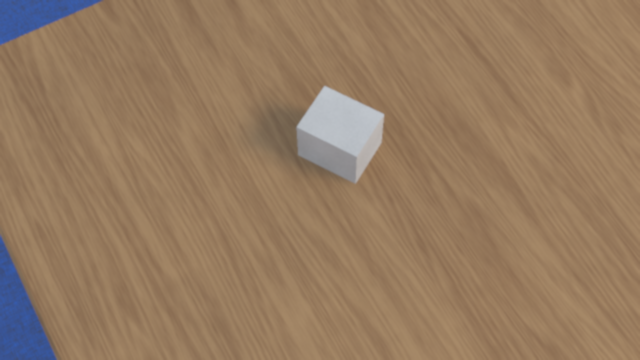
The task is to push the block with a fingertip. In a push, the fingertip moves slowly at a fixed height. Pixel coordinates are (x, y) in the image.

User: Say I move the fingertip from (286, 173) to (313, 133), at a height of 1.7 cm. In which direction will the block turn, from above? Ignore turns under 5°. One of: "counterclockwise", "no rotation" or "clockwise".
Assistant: clockwise
